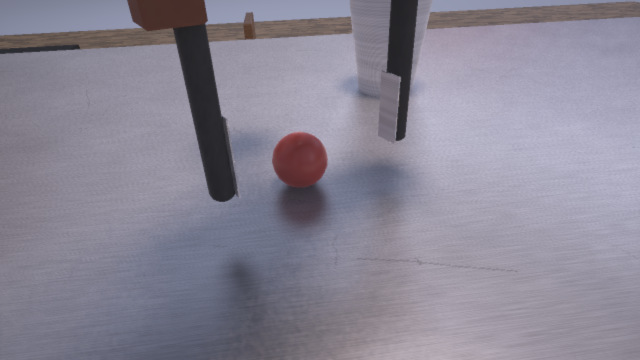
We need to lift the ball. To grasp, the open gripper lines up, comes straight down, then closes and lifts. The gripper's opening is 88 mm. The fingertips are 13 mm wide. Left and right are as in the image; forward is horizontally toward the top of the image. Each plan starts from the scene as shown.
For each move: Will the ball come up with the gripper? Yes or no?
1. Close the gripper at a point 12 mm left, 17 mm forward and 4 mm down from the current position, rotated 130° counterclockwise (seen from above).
Yes
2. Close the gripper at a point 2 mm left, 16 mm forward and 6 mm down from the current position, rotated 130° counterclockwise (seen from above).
Yes
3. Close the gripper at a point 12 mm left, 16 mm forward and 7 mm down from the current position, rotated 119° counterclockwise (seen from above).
Yes
